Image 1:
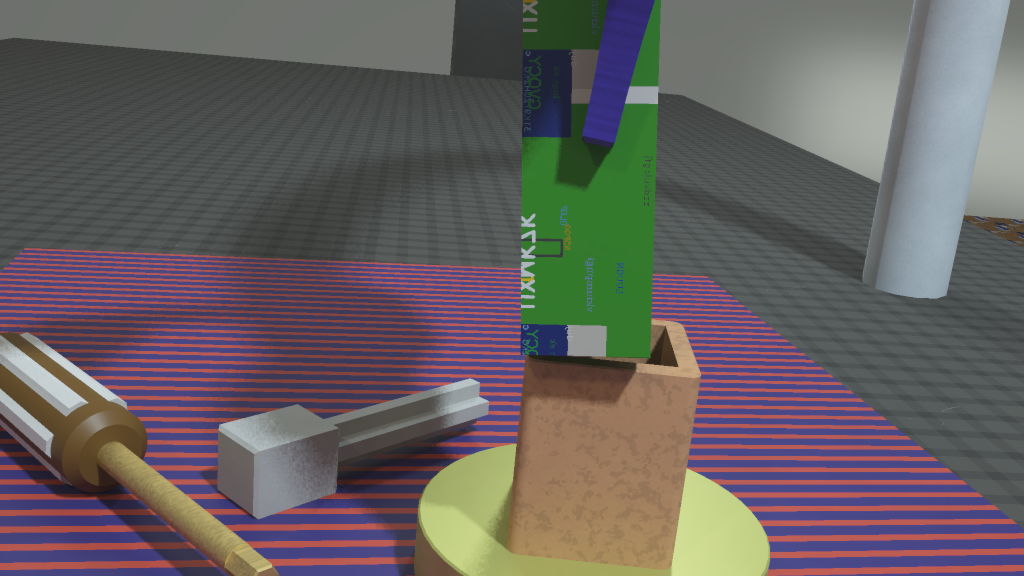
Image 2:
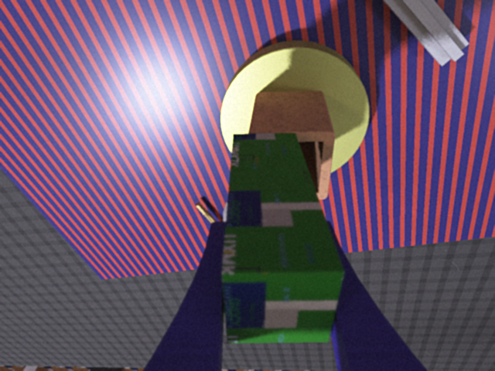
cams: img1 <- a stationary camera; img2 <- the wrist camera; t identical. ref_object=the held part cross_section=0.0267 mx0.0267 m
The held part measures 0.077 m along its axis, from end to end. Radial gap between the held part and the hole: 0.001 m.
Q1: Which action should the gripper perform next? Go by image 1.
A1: Tilt the held part's tail end 6° right and 6° to the near side, pivoting on its tip. Turn it 3° counterclockwise, as seen from its tail end. Move the held part 5 mm right and 12 mm to the far side. Then guide it straight in.

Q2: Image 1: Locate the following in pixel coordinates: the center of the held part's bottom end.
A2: [586, 342]

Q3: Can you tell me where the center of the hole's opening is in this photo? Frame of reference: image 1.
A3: [610, 339]

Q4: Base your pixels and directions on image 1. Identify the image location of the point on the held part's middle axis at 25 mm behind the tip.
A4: [588, 228]

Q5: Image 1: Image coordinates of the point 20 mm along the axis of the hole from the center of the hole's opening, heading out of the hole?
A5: [620, 255]

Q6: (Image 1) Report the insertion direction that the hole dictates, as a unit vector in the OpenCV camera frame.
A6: [-0.09, 0.96, 0.28]

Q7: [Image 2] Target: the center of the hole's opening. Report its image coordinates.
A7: [289, 168]

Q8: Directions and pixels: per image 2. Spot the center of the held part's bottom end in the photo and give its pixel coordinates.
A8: [263, 160]

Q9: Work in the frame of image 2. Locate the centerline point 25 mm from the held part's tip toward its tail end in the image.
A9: [266, 191]

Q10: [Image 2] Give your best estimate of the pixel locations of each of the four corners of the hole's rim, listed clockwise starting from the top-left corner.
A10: [257, 141], [323, 141], [318, 192], [260, 192]

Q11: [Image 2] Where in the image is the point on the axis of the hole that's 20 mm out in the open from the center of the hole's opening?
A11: [290, 196]

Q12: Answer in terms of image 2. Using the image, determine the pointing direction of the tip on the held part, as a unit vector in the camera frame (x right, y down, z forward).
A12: [-0.01, -0.53, 0.85]

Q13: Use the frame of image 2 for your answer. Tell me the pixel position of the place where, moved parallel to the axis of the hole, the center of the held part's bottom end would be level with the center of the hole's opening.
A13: [263, 157]

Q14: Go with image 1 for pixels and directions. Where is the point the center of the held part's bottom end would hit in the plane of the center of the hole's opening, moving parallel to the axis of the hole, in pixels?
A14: [584, 353]

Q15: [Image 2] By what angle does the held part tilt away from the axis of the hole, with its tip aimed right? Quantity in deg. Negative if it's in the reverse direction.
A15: -6
